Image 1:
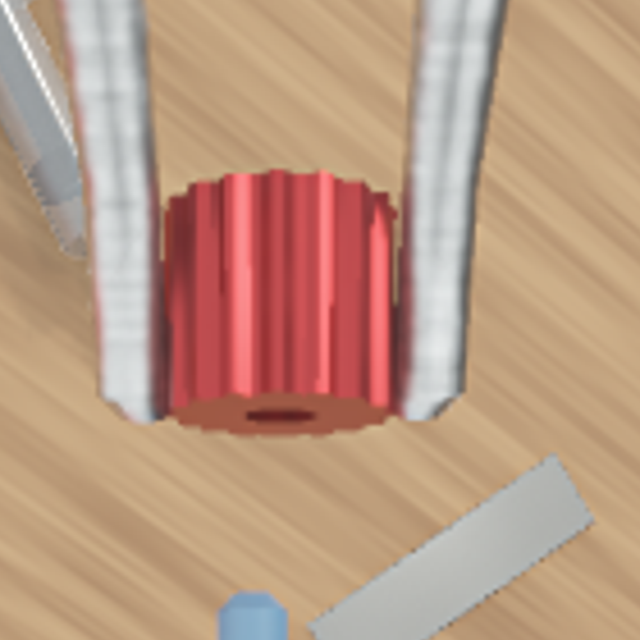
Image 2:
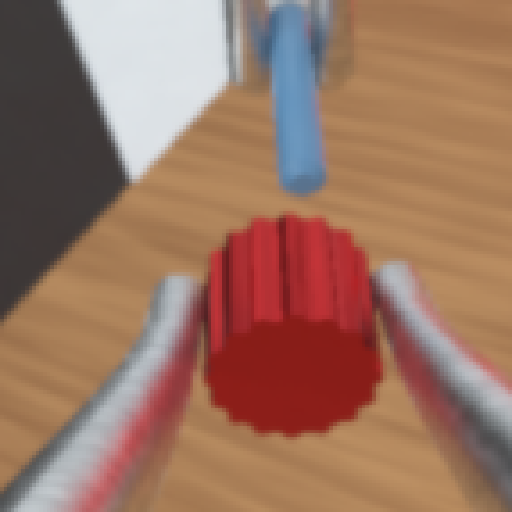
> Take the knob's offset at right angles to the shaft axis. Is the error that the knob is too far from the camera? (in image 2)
Yes

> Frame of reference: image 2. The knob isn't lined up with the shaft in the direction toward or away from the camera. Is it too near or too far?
Too far

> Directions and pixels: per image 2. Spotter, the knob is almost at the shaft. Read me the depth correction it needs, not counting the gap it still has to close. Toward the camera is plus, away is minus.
+1.8 mm

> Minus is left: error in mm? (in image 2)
-2.8 mm
